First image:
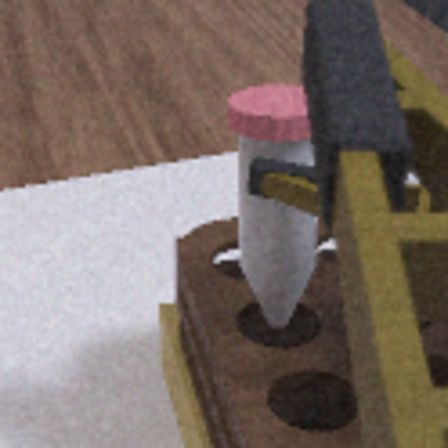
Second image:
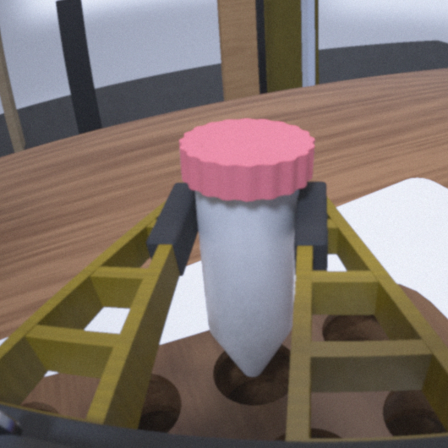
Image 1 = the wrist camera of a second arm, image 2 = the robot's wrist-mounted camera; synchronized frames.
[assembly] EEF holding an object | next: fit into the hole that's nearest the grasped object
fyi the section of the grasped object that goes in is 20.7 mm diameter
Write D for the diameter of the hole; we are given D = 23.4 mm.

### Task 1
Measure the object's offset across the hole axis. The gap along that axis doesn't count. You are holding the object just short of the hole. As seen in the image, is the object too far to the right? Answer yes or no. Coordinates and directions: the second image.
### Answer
No

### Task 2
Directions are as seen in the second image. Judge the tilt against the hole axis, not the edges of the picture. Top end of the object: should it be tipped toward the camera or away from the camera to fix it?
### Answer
toward

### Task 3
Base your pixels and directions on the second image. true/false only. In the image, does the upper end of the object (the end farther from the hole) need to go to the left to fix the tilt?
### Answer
true

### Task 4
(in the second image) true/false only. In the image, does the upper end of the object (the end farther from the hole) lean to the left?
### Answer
false
